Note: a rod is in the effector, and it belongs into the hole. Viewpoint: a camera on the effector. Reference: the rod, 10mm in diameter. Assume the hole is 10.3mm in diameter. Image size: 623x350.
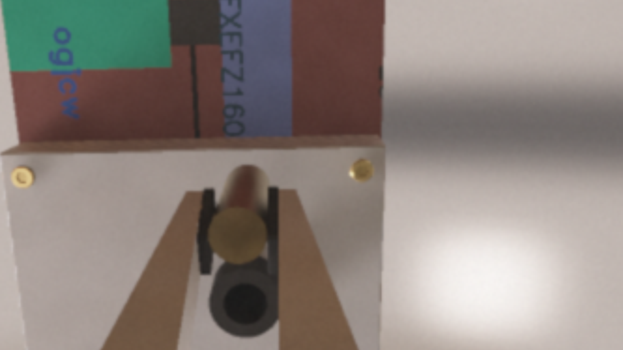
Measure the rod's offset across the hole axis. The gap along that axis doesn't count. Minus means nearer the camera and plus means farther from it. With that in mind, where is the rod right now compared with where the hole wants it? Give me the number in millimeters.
-27.4 mm
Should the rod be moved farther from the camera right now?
Yes
